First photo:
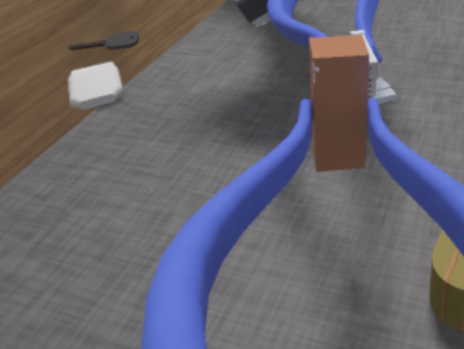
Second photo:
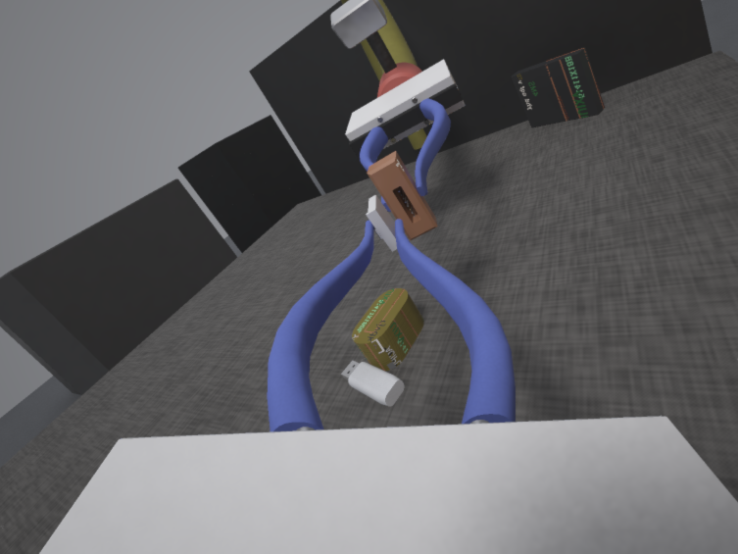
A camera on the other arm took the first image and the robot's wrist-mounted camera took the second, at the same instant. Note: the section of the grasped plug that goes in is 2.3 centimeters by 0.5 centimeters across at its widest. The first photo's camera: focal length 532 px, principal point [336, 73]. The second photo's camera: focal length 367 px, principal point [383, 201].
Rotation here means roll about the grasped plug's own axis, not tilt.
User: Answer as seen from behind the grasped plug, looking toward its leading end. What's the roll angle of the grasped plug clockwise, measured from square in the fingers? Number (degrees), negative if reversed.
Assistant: -30.5

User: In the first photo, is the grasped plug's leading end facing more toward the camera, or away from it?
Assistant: toward
